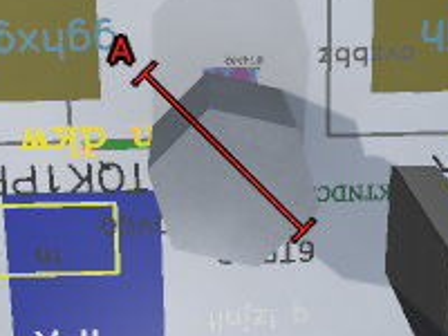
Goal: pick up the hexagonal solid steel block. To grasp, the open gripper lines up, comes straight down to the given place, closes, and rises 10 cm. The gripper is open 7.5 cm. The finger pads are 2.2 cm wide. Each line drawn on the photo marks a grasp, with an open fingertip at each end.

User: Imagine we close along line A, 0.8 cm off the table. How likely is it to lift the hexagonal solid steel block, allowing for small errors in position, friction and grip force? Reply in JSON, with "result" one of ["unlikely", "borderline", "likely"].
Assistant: {"result": "likely"}
